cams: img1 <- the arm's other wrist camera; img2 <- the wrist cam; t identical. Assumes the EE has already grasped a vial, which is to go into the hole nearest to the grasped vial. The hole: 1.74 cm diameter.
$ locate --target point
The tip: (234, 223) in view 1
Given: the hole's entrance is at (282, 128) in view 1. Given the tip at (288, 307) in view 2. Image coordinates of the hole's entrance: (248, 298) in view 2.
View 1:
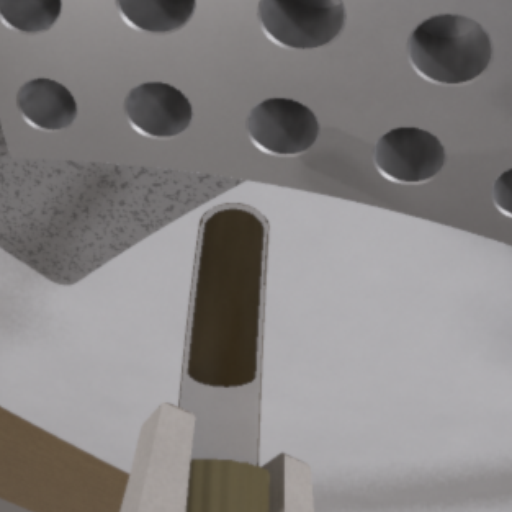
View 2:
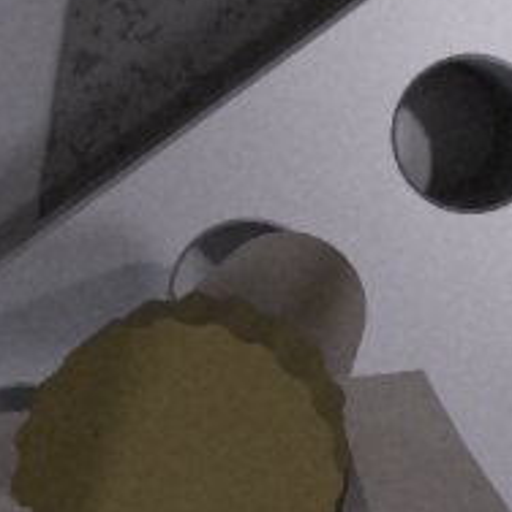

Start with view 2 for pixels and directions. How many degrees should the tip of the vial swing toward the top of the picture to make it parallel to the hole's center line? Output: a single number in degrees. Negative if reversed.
-1
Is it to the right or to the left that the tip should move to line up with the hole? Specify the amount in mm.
left, 1.7 mm
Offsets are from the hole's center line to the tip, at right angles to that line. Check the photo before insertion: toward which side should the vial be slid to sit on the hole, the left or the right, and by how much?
The left, 1.7 mm
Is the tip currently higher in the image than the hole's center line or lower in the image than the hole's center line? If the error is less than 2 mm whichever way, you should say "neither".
higher
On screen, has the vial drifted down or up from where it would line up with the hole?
Up
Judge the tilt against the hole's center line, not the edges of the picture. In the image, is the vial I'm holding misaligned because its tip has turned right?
Yes
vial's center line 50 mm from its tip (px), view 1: (216, 456)
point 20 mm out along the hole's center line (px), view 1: (266, 176)
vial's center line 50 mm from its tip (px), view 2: (208, 430)
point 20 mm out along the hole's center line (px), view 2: (260, 324)
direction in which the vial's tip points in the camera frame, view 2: [0.14, -0.07, 0.99]
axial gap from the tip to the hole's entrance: 34.3 mm
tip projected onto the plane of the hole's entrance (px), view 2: (263, 264)
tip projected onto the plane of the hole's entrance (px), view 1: (267, 132)
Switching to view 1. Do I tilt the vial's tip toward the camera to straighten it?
No.
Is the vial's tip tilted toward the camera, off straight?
Yes.
